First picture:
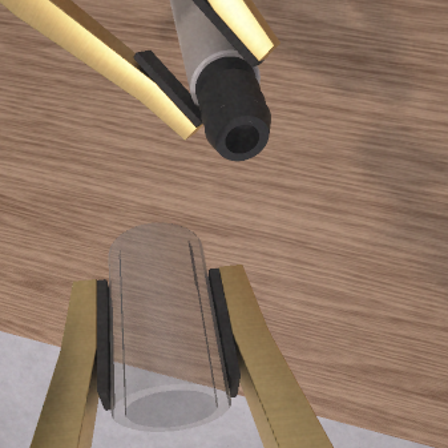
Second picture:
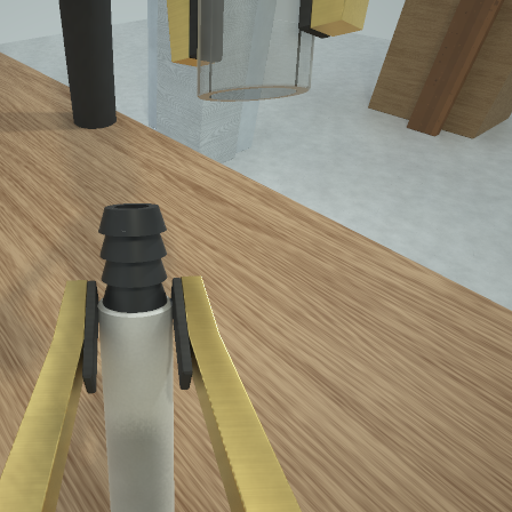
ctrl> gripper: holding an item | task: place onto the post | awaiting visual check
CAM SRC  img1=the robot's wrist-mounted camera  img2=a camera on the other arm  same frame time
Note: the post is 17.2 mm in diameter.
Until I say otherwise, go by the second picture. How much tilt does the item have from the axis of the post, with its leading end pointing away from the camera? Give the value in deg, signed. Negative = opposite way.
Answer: 0

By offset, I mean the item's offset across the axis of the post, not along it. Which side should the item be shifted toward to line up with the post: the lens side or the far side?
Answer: the far side

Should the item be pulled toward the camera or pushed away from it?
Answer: pushed

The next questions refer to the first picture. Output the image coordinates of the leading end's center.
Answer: (156, 254)

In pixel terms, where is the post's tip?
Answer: (242, 139)

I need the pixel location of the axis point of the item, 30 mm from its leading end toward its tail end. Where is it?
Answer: (167, 368)

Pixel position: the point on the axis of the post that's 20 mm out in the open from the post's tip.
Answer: (259, 194)

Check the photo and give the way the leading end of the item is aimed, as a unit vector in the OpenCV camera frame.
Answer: [-0.09, -0.78, 0.62]

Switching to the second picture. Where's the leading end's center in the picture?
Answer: (251, 94)

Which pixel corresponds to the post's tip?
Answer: (131, 206)

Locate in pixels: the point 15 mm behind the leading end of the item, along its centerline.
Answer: (255, 12)

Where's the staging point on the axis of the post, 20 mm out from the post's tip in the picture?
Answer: (128, 120)

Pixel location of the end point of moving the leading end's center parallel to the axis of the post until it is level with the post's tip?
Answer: (246, 207)

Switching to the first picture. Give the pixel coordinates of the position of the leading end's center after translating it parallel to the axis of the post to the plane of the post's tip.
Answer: (149, 188)
